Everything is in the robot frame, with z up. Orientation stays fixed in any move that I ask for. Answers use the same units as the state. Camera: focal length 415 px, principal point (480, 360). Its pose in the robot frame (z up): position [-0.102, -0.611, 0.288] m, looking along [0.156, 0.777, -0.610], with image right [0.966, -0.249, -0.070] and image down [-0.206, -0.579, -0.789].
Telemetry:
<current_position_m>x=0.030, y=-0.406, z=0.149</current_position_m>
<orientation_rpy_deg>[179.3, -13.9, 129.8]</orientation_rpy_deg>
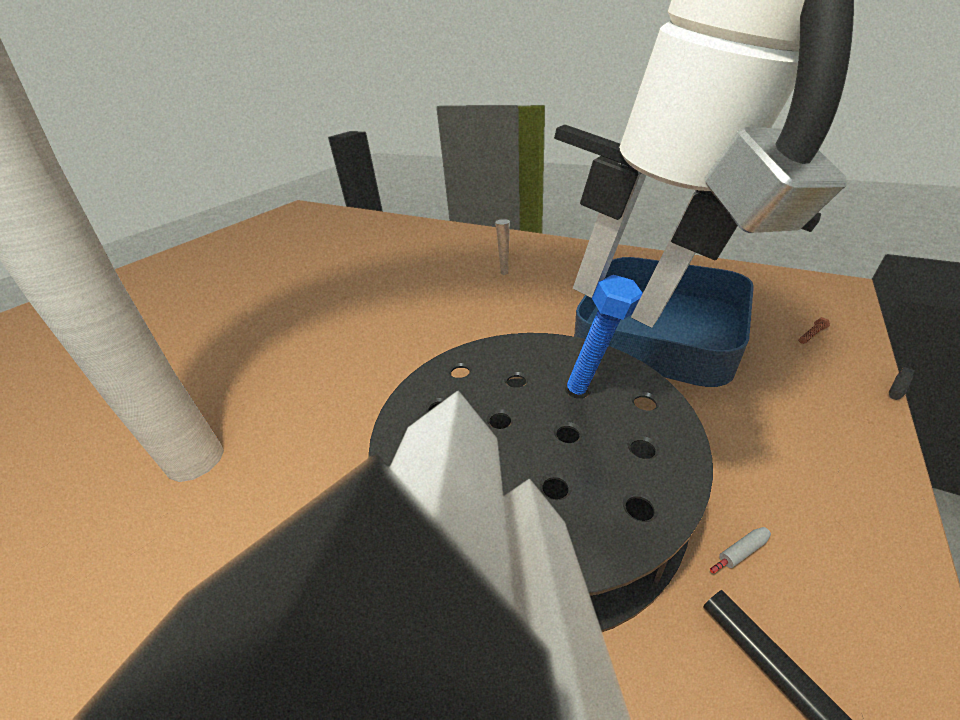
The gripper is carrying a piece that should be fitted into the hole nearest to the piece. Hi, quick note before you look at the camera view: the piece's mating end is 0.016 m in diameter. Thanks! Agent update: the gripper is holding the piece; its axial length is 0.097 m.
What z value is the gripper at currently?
0.149 m
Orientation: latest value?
[179.3, -13.9, 129.8]
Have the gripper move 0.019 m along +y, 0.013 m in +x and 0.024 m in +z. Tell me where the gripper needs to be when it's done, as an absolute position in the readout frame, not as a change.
x=0.043, y=-0.387, z=0.173
